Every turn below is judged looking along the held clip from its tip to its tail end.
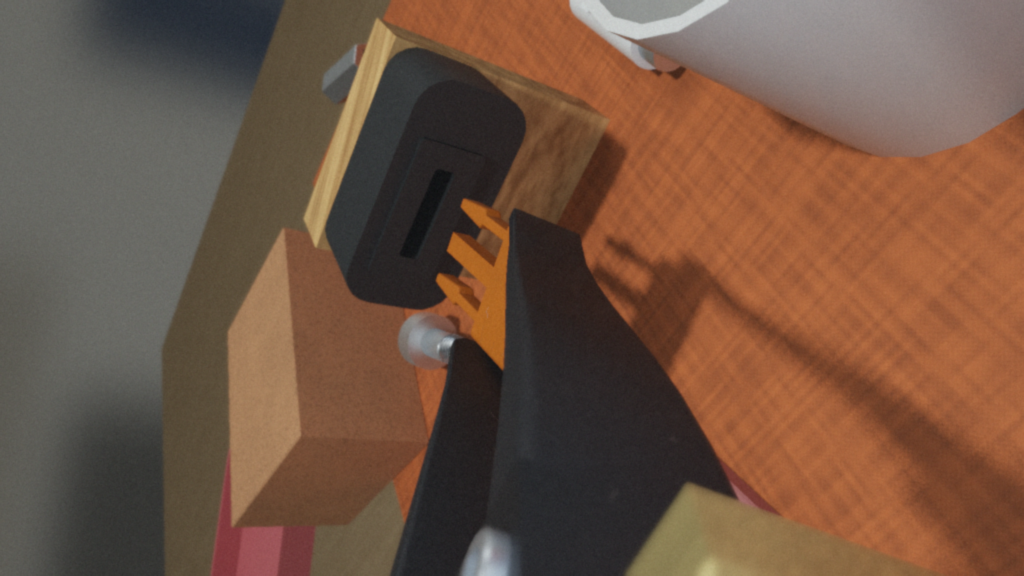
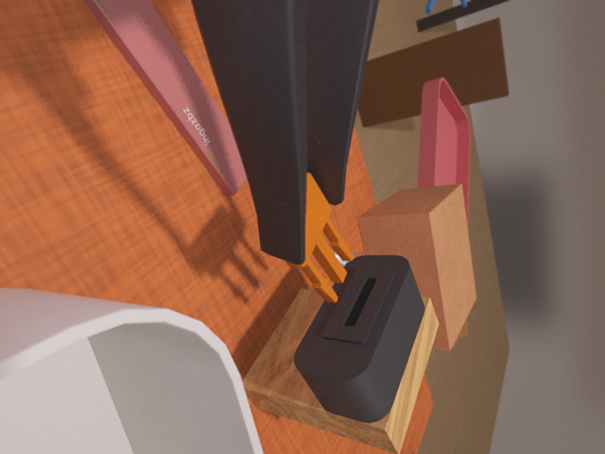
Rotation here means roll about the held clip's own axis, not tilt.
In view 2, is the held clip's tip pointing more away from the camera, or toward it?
away

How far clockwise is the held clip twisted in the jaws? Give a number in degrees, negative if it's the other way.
0
